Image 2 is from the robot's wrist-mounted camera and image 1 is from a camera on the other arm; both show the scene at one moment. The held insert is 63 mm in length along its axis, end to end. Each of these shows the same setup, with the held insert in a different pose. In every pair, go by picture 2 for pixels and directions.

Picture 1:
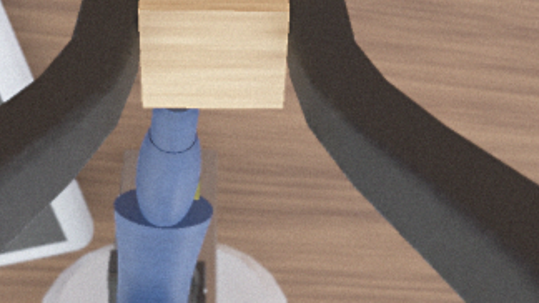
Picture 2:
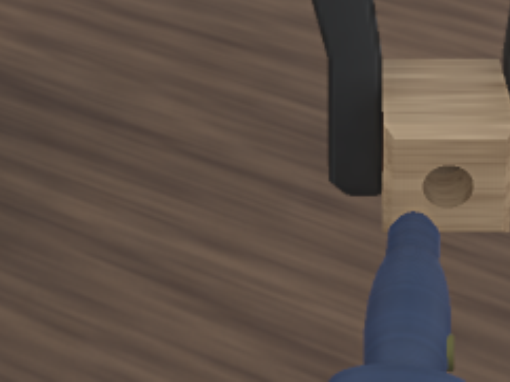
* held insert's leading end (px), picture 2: (414, 226)
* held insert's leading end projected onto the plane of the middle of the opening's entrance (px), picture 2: (411, 188)

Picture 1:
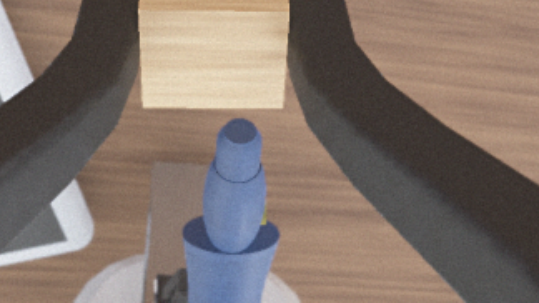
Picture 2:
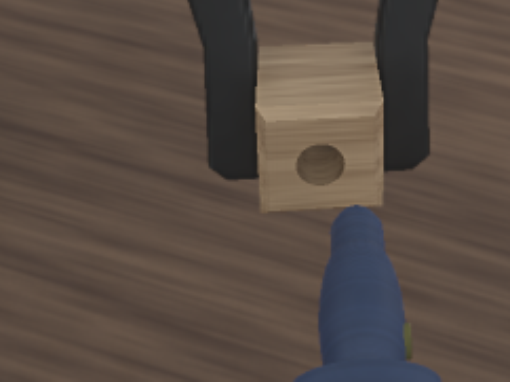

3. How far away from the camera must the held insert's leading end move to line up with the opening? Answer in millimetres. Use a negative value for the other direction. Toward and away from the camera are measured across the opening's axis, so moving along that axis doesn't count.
0.5
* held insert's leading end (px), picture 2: (356, 220)
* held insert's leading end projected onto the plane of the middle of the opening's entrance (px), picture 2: (349, 158)

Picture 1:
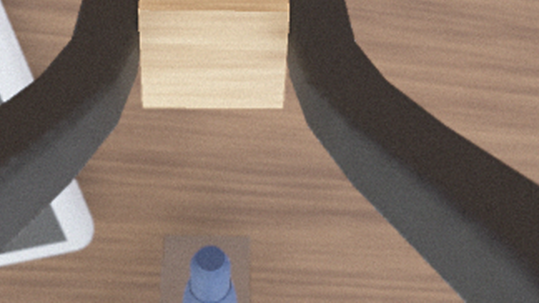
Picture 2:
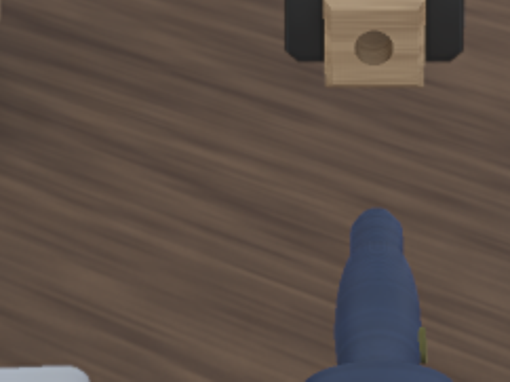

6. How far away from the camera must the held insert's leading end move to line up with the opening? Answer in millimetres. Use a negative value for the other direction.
0.0
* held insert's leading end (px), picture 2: (376, 222)
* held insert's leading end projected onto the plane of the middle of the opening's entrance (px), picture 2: (373, 48)

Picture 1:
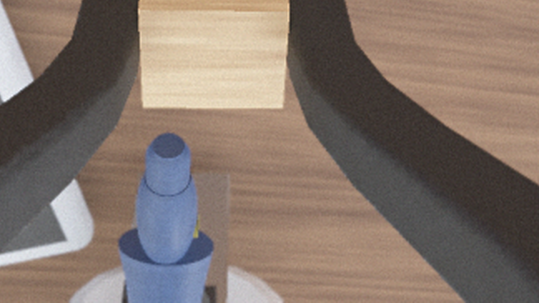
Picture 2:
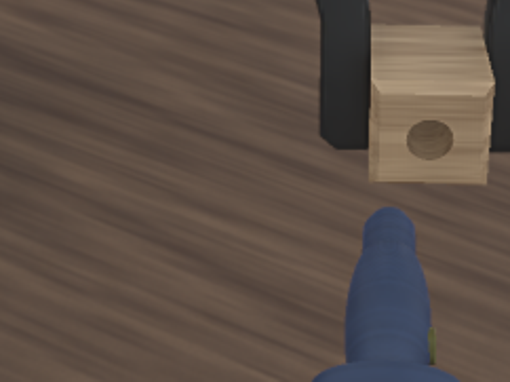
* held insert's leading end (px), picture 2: (389, 221)
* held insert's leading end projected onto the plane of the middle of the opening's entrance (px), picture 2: (386, 140)

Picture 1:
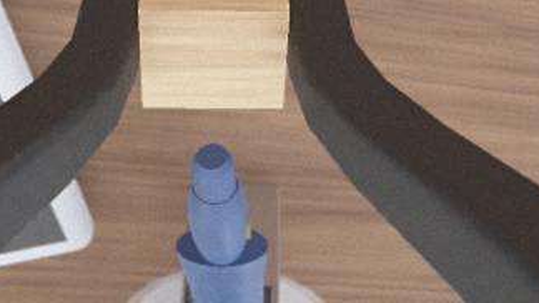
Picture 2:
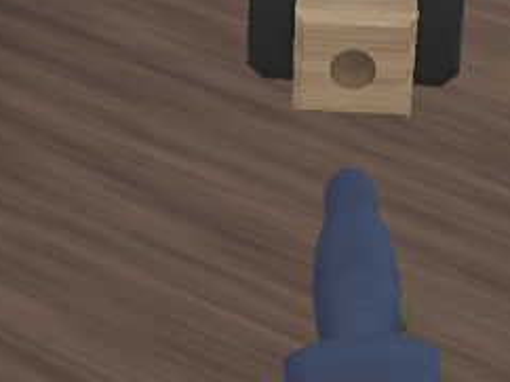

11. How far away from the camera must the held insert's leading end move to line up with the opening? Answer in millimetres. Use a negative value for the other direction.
-1.8
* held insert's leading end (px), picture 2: (349, 182)
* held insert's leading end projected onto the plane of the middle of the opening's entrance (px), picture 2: (352, 81)
